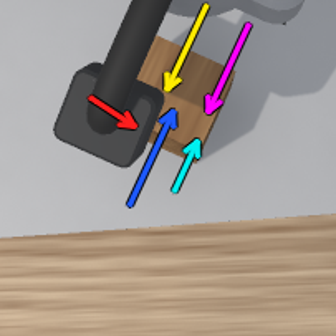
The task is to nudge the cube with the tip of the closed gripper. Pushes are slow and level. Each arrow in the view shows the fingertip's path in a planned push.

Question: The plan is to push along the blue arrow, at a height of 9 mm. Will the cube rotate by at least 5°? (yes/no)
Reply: no
